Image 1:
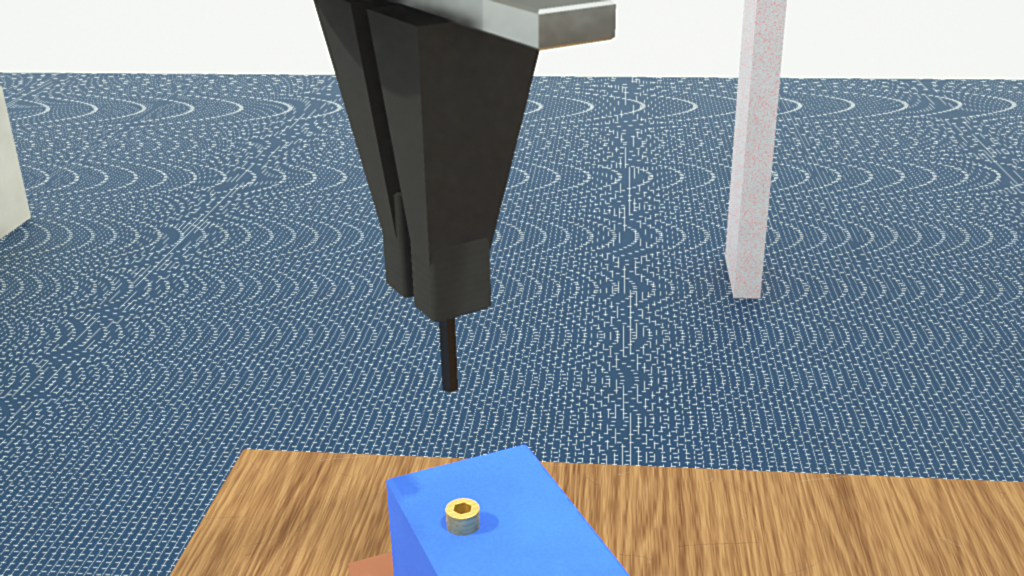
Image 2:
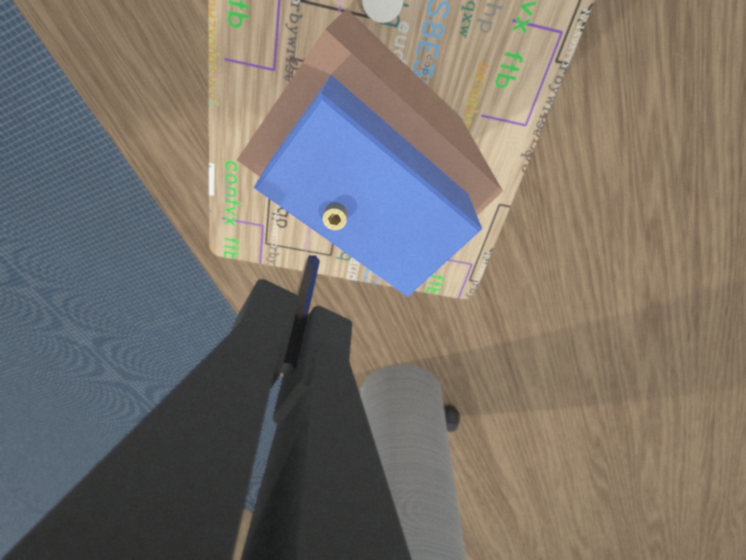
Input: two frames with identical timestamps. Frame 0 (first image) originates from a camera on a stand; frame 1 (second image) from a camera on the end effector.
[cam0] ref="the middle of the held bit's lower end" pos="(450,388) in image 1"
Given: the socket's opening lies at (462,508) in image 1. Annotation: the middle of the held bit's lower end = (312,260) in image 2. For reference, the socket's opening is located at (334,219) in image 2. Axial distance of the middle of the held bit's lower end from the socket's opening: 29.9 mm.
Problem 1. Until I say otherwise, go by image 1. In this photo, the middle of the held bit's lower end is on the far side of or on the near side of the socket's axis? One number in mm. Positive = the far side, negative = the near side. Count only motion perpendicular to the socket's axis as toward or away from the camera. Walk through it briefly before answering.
Image 1: tip at (450,388), socket at (462,508)
Image 2: tip at (312,260), socket at (334,219)
Let g be the gap along the axis, d the offset away from image 1's camera, and s the offset to the right in image 1
s ≈ -1.5 mm
In image 1 it looks 26.4 mm out along the axis: 0.8 g + 0.6 d = 26.4
In image 2 it looks 12.0 mm out along the axis: 0.46 g - 0.64 d - 0.62 s = 12.0
Solving: g = 29.9 mm, d = 4.2 mm
Answer: +4.2
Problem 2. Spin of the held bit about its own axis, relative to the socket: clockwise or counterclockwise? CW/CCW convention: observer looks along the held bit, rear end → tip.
counterclockwise
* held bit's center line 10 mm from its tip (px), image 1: (448,349)
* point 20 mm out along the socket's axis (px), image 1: (459,435)
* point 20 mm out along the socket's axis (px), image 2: (328,250)
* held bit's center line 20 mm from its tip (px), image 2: (301,304)
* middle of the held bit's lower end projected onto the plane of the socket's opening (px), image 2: (324,212)
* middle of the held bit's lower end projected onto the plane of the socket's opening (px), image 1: (455,498)
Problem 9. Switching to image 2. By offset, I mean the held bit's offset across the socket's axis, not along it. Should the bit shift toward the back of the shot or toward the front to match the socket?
Toward the back
